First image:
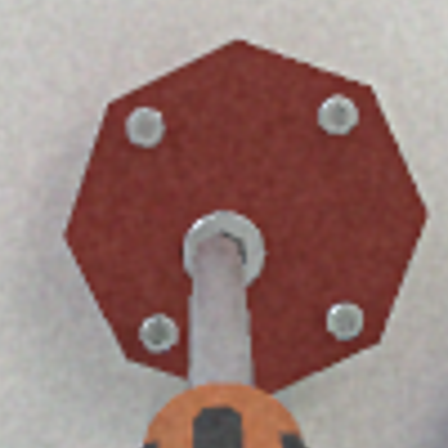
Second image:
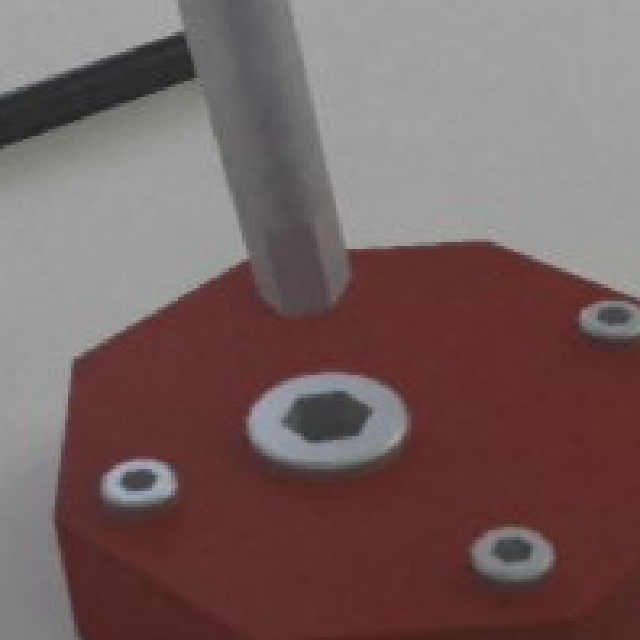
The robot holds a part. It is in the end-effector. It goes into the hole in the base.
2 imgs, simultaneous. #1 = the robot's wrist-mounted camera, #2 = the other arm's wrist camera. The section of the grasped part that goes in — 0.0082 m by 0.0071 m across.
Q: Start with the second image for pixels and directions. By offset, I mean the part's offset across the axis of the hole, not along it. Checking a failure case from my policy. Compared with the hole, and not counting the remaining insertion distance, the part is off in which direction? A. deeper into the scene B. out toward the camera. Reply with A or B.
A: A

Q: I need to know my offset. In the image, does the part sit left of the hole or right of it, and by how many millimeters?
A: Left of it, 1.1 mm

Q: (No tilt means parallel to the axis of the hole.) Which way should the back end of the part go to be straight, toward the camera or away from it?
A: Away from the camera, by 9°.

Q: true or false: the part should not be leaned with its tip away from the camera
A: true

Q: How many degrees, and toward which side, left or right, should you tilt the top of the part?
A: 8 degrees, right
